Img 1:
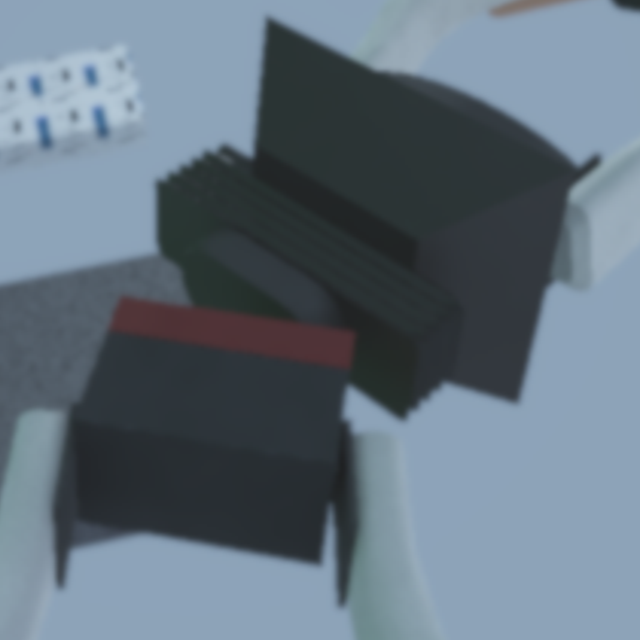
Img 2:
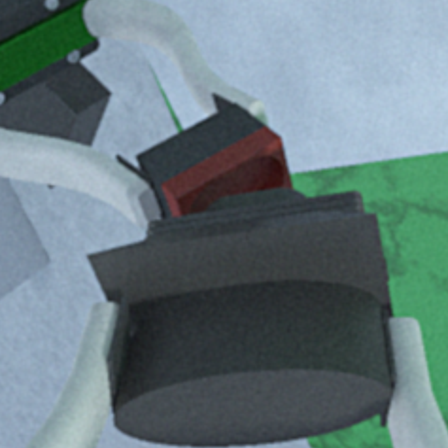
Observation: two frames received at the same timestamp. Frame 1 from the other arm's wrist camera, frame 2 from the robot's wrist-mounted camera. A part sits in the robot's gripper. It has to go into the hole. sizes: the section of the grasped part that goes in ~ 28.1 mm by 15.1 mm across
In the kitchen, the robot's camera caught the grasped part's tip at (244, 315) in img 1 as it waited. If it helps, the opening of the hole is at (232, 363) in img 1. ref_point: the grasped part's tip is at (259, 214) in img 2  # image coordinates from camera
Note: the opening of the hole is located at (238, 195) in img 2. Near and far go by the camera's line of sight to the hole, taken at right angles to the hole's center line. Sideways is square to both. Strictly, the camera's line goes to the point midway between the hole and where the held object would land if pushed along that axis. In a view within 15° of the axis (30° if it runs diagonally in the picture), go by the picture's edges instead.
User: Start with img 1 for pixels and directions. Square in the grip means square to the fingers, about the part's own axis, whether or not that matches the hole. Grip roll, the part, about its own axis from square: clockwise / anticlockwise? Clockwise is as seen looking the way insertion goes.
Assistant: anticlockwise
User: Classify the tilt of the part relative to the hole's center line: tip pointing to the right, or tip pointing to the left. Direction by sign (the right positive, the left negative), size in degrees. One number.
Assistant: -33
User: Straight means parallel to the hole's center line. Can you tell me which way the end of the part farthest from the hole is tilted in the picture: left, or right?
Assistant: Right
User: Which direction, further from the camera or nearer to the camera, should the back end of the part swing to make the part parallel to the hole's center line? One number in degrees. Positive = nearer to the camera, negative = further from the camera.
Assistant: -9
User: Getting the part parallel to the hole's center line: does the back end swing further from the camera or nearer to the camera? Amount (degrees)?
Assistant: 9° further
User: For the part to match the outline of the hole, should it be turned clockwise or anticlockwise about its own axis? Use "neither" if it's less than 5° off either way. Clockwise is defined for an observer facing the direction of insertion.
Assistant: neither
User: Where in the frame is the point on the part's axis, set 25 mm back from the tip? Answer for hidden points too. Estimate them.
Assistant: (353, 236)
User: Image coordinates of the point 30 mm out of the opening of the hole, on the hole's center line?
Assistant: (264, 234)
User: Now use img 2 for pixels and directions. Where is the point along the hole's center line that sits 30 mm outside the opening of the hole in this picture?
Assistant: (305, 257)
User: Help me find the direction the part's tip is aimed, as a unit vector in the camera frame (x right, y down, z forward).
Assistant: [0.03, -0.56, 0.83]
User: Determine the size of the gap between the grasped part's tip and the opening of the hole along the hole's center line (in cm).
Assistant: 1.02
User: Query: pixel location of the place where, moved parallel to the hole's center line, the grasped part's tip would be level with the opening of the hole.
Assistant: (238, 195)
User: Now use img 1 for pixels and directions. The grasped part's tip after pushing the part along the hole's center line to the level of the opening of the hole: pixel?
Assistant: (232, 362)
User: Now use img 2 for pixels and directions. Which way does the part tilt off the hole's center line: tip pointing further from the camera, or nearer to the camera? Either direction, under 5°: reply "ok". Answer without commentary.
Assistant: further
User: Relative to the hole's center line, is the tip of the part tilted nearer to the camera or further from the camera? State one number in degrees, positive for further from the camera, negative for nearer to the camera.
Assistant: 18
